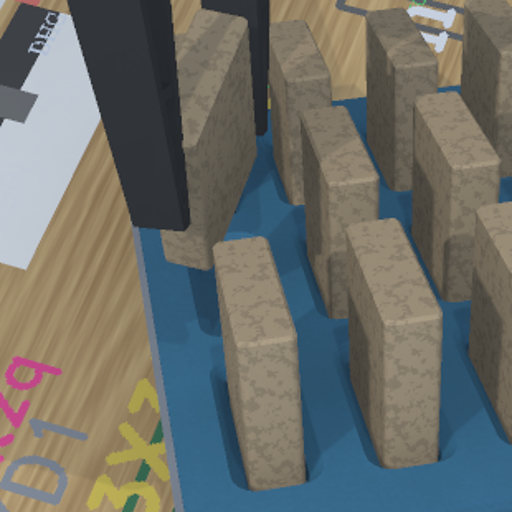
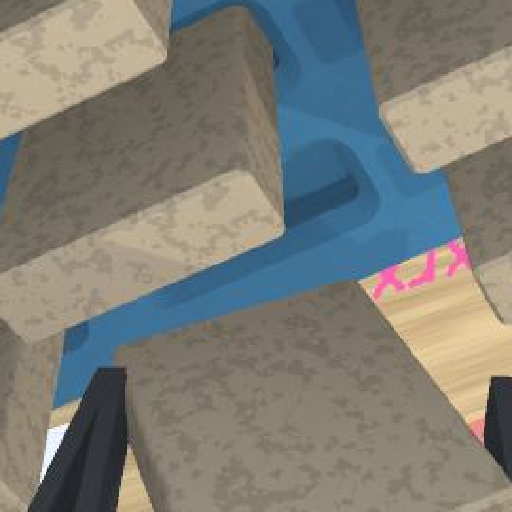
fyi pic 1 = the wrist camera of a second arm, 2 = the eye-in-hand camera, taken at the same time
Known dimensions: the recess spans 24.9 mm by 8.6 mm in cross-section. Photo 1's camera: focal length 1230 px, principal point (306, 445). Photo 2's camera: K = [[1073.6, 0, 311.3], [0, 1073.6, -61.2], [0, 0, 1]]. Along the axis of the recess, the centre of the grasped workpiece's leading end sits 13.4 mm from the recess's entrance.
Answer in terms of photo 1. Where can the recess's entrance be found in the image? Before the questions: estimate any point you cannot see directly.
(229, 281)
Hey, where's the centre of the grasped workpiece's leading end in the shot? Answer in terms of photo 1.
(212, 206)
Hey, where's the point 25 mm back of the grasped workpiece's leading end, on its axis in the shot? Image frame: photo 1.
(197, 88)
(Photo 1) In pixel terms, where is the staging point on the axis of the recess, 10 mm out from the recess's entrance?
(224, 226)
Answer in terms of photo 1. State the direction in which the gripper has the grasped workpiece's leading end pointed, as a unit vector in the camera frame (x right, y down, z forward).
[0.01, 0.46, 0.89]
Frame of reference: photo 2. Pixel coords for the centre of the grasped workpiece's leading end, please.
(240, 341)
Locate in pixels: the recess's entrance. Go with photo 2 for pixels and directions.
(239, 227)
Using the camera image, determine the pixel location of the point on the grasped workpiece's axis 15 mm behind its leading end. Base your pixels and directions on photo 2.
(304, 457)
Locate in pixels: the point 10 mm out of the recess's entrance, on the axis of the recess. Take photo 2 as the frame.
(240, 300)
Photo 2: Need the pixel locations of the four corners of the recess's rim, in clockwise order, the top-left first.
(112, 245), (330, 149), (366, 208), (154, 299)
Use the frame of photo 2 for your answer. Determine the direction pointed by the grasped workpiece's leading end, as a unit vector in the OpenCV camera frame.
[-0.40, -0.29, 0.87]
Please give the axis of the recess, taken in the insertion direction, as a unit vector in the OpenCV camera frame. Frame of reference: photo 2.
[-0.07, -0.45, 0.89]
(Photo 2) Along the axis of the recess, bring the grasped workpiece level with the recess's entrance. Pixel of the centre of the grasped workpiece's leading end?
(238, 239)
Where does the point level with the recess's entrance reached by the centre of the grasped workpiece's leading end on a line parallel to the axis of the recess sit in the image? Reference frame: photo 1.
(220, 279)
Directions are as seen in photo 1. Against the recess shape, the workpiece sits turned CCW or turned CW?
CW
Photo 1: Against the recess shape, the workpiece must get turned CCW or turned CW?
CCW
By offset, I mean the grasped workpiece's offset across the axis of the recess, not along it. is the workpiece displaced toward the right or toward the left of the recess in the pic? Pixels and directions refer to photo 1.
toward the left
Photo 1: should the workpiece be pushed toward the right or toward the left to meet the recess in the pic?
toward the right
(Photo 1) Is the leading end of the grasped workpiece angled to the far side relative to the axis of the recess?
yes
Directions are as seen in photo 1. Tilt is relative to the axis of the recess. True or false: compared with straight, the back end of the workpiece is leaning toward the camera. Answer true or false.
true
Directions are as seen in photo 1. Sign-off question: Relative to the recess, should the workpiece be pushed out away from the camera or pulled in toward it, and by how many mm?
In toward the camera, 0.7 mm
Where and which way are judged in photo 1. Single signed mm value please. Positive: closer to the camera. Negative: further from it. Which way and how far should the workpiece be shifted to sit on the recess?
0.7
